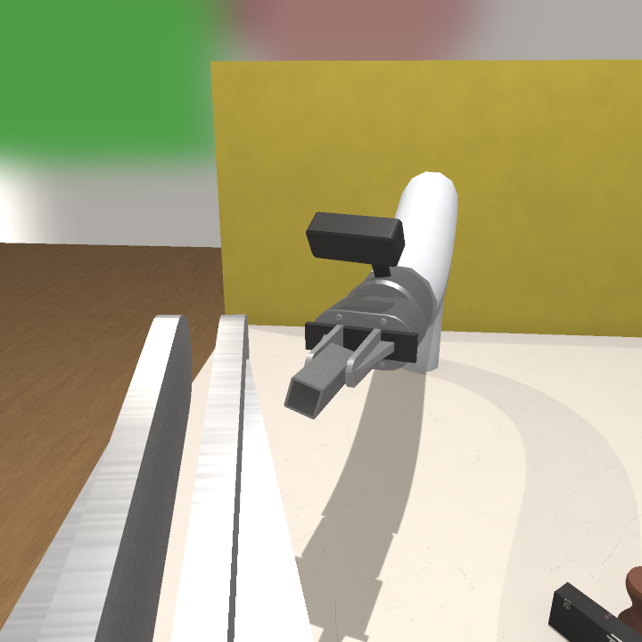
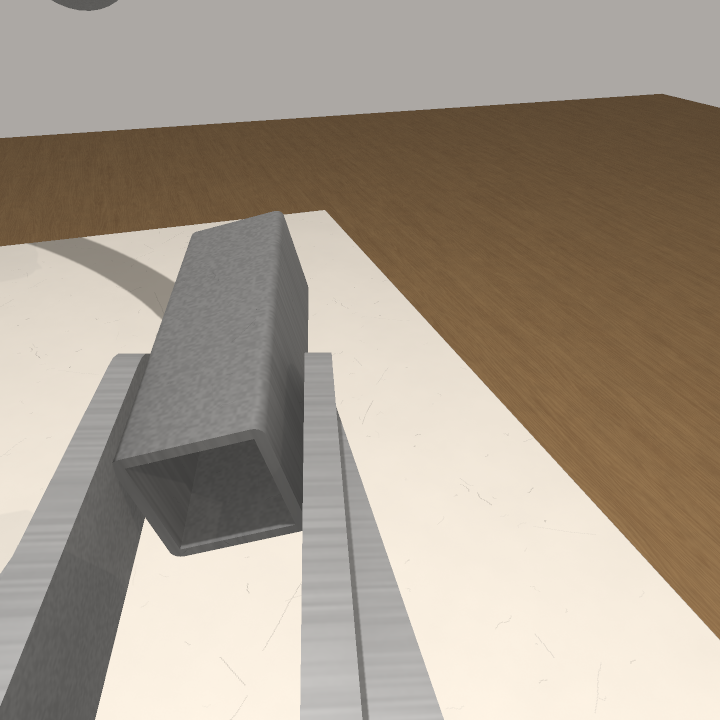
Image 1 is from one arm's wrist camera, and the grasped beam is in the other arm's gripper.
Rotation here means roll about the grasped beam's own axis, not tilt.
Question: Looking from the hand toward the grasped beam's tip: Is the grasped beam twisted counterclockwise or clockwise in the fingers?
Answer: Counterclockwise
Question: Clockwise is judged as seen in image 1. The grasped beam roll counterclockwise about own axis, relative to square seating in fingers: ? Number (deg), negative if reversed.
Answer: -16
